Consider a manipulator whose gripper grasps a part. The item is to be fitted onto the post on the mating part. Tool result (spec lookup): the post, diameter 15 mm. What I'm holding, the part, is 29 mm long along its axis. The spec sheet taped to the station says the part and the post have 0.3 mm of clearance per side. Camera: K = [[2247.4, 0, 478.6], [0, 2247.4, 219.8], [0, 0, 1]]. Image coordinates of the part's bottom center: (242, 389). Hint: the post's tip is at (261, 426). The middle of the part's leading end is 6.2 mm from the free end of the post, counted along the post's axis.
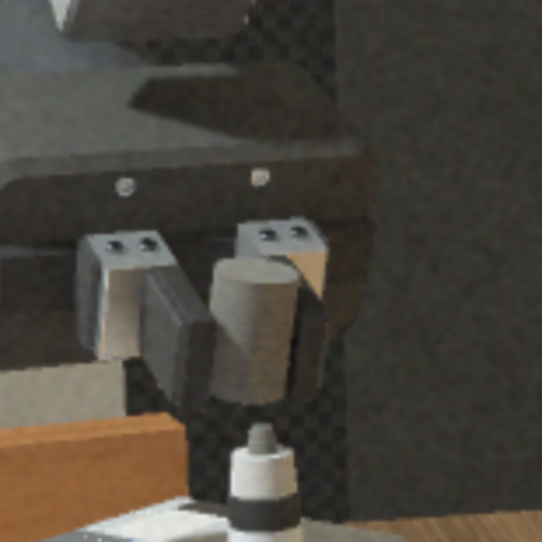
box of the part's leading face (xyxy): [200, 374, 284, 404]
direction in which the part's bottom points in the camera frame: [-0.14, 0.96, 0.25]
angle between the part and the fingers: 80 degrees
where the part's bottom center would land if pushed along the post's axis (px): (243, 415)
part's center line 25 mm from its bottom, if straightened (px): (238, 282)
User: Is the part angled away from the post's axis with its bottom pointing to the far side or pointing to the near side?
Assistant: far side
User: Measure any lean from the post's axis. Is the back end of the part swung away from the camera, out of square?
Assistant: No
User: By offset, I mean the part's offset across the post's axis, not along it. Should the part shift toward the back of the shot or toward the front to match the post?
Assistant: Toward the front
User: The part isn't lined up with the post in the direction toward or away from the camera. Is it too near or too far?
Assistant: Too far
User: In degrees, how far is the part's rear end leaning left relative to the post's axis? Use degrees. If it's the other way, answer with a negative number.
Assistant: -9
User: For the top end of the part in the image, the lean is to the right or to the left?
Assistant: right
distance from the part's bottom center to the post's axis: 13.6 mm
